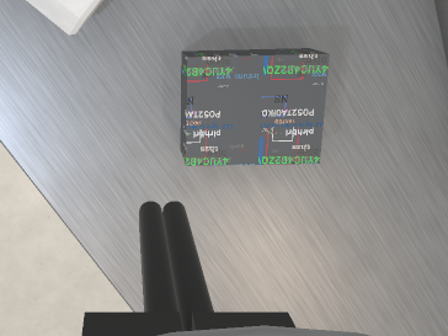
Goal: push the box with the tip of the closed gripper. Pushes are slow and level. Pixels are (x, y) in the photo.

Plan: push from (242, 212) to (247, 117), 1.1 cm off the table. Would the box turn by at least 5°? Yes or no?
No
